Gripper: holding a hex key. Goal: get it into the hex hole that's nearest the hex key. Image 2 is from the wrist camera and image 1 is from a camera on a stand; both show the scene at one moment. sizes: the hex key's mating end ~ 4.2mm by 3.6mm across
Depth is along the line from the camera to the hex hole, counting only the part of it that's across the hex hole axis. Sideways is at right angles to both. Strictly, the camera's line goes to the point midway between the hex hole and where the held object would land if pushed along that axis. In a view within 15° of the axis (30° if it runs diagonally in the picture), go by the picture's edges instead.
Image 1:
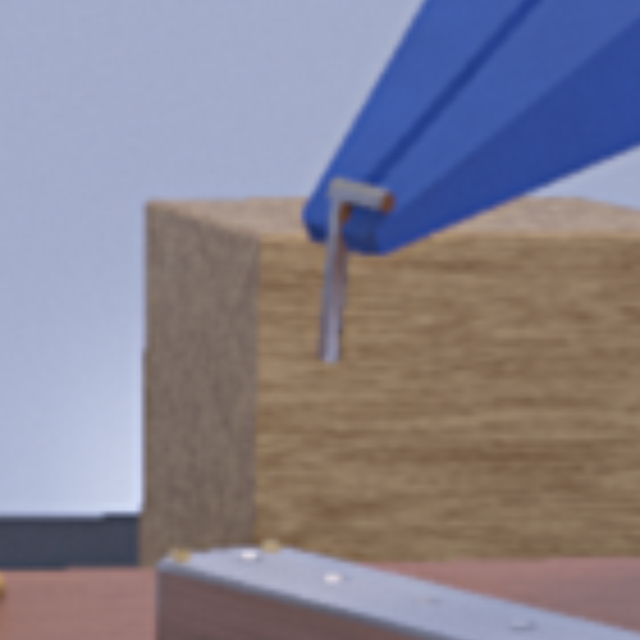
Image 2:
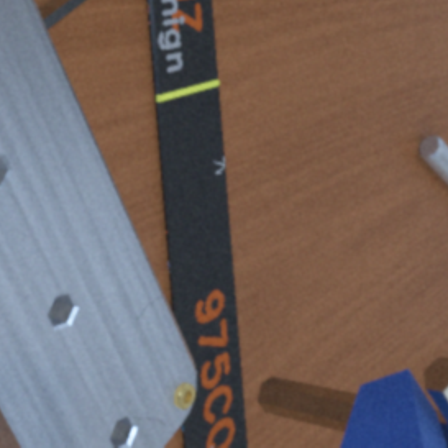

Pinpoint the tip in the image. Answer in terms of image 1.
(328, 360)
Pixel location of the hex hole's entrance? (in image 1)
(334, 579)
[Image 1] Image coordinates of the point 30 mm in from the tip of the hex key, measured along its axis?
(343, 197)
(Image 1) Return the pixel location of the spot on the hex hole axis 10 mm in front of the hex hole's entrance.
(336, 524)
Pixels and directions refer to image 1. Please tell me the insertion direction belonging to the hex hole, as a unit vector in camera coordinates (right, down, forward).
[-0.01, 0.99, 0.13]
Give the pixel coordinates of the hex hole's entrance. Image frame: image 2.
(63, 311)
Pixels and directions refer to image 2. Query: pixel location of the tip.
(267, 394)
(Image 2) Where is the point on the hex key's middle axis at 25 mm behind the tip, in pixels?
(434, 431)
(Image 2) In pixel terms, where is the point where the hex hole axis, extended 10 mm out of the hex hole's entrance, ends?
(105, 325)
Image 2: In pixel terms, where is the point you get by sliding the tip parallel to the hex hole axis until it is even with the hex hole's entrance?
(72, 324)
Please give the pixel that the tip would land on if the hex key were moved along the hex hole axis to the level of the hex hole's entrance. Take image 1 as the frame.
(323, 576)
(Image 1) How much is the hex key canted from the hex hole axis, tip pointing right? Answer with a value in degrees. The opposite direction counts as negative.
-4
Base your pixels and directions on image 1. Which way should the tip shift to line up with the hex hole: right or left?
Right
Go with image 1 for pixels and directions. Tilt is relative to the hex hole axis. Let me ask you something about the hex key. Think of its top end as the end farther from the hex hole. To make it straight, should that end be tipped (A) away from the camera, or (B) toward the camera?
A
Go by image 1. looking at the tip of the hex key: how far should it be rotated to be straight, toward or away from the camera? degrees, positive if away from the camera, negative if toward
-6°
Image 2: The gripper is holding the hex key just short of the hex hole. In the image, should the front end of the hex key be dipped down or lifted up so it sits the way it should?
up
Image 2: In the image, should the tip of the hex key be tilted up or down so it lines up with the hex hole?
up
